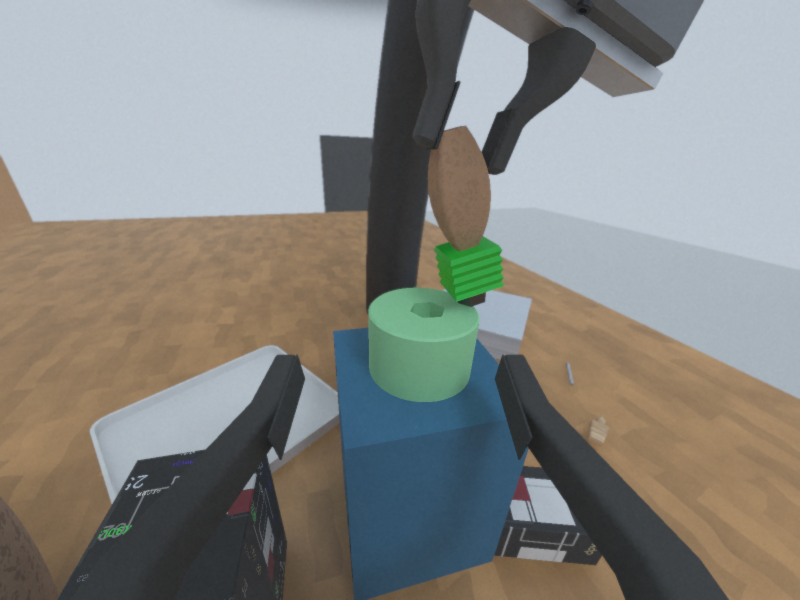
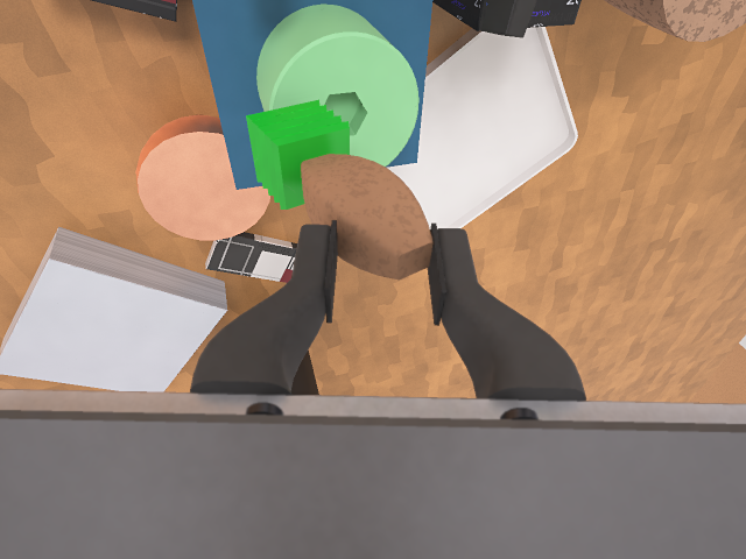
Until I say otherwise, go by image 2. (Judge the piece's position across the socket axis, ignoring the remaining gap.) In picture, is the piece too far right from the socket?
No

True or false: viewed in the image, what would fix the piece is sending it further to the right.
True

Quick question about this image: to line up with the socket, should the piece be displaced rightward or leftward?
It should be displaced rightward.

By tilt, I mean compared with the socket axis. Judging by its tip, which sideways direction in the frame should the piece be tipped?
Right

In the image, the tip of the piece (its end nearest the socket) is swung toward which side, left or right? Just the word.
left
